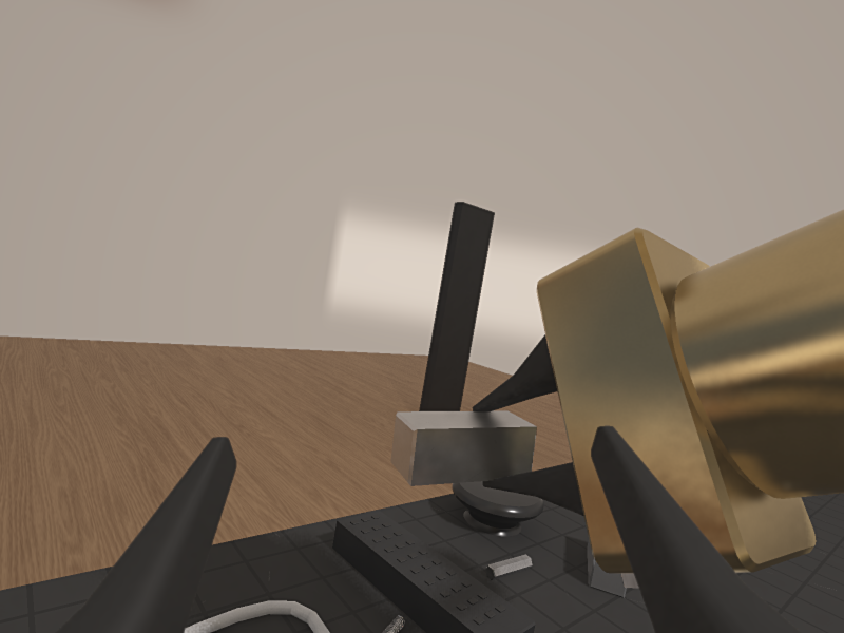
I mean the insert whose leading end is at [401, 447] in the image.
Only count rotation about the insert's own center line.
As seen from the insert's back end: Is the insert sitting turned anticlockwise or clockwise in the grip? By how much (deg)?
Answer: Anticlockwise, 31°

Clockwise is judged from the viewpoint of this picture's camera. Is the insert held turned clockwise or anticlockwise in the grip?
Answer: Clockwise

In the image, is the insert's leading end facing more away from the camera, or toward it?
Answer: Toward

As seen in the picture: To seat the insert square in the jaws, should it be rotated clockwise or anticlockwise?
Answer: Anticlockwise

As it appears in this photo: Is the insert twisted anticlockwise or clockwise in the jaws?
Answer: Clockwise
